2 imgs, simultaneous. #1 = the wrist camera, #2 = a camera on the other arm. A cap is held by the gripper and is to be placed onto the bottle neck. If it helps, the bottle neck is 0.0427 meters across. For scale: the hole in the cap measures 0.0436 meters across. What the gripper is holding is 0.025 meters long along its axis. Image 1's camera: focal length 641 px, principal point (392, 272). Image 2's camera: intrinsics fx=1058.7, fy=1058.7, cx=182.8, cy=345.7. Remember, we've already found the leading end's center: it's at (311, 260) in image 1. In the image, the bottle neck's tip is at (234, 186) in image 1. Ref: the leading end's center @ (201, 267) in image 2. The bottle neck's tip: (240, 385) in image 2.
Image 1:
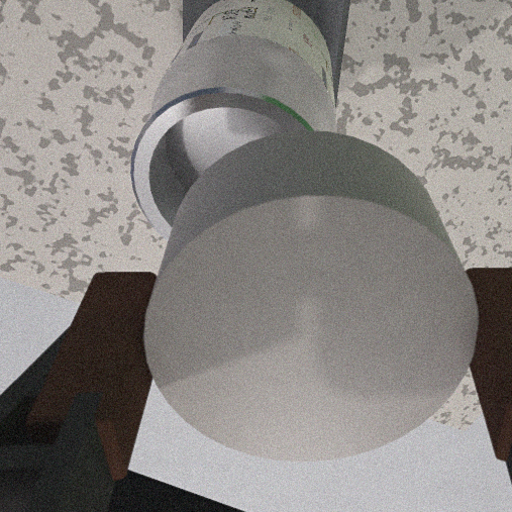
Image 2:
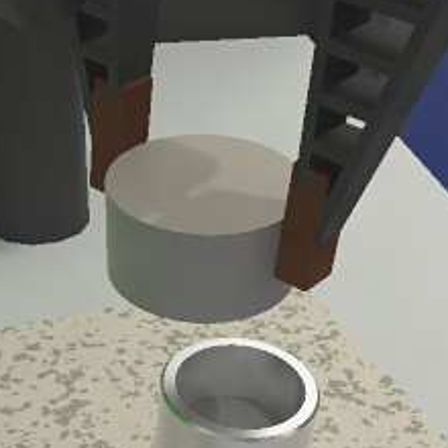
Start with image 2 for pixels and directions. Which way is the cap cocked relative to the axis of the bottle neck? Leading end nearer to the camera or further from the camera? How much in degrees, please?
Further, 1°

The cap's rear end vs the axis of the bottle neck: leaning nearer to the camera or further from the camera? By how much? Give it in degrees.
Nearer, 1°

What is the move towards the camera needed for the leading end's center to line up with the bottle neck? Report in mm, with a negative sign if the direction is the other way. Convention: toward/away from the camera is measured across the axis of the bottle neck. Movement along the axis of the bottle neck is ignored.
+8.5

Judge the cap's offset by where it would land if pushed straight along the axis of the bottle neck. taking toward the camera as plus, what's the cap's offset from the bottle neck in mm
-8.5 mm

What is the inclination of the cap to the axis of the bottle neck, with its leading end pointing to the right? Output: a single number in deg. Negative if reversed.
+3
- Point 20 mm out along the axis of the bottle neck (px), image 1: (224, 234)
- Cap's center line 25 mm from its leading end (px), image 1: (318, 346)
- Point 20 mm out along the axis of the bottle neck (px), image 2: (249, 324)
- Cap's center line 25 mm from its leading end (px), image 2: (205, 180)
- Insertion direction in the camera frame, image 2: [-0.08, 0.79, 0.61]
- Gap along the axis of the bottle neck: 29.8 mm
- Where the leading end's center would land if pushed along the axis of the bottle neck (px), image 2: (191, 358)
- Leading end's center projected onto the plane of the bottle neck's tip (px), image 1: (310, 185)

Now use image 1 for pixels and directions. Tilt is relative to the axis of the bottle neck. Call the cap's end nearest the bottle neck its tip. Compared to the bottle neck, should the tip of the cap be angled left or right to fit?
Right.
